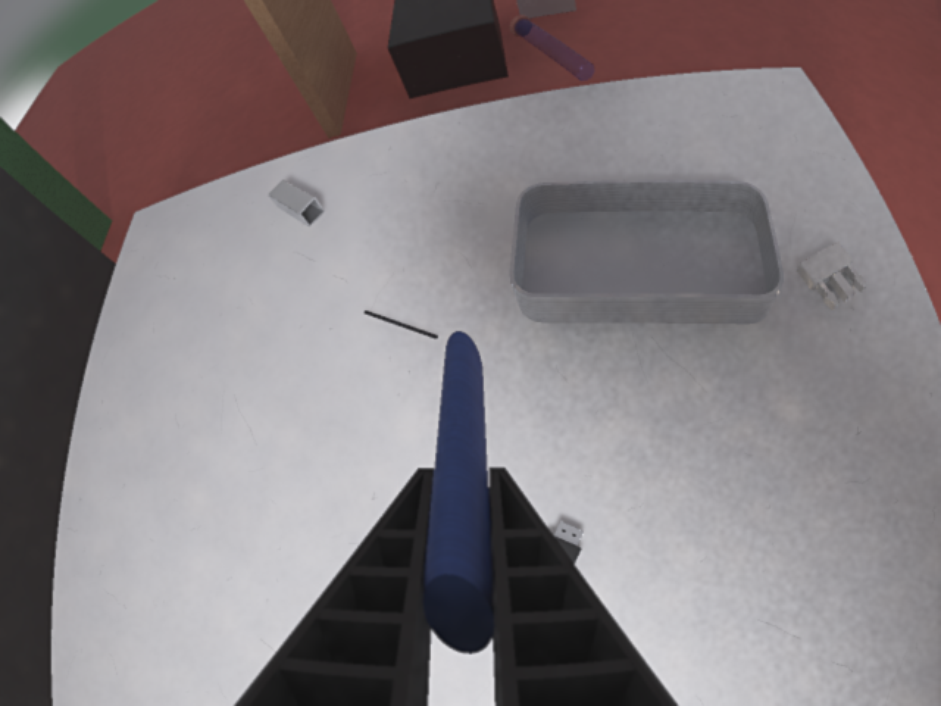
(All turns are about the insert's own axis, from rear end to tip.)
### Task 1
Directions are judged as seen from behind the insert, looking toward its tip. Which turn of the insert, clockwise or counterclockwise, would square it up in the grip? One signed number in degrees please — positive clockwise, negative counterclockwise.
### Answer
9
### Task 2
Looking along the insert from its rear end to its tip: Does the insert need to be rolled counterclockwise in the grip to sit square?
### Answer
no
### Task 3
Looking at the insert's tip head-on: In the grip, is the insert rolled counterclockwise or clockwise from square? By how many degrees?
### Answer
9 deg clockwise
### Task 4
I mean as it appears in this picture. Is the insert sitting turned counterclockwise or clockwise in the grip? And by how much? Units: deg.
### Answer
9 deg counterclockwise
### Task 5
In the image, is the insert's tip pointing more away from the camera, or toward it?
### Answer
away
